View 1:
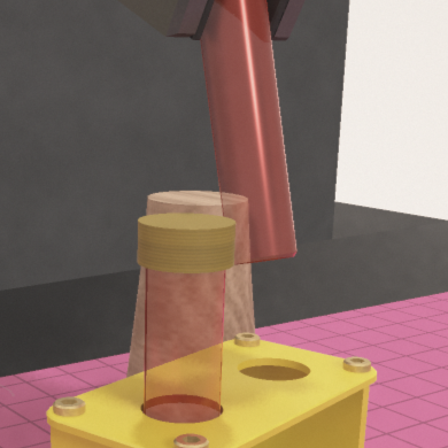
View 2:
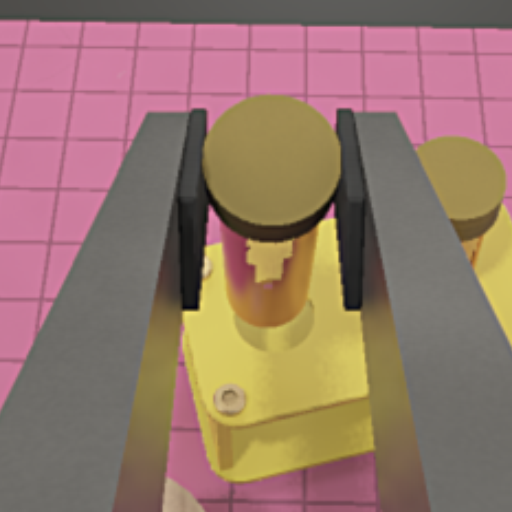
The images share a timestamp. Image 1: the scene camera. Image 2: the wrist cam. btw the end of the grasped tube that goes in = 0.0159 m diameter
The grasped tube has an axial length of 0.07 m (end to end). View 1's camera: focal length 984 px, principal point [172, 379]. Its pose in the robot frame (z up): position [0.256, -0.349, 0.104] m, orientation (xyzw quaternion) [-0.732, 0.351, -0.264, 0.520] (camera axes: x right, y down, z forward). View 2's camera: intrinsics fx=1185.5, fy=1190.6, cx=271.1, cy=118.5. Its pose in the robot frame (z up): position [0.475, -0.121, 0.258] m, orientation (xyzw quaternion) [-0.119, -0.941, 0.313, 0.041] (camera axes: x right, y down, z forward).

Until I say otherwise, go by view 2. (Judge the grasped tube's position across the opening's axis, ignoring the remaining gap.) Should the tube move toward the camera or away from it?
away
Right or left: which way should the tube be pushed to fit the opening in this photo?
It should be pushed to the right.
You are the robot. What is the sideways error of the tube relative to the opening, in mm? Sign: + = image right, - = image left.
-1.4 mm
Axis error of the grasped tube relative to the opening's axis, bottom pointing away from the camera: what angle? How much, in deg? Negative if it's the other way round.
14
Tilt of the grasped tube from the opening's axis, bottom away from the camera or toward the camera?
Away
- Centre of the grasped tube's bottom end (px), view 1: [263, 260]
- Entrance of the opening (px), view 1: [273, 368]
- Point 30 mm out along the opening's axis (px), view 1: [280, 242]
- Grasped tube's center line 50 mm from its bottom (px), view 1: [235, 39]
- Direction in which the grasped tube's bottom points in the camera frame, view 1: [0.14, 0.98, 0.13]
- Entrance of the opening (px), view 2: [274, 314]
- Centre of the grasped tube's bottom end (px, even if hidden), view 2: [267, 288]
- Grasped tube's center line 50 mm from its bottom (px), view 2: [270, 204]
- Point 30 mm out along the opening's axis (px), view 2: [274, 241]
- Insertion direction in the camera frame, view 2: [0.00, 0.60, 0.80]
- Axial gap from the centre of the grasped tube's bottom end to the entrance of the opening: 24.4 mm
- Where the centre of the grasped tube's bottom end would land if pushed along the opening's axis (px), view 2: [267, 345]
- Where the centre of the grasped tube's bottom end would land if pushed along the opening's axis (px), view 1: [258, 360]
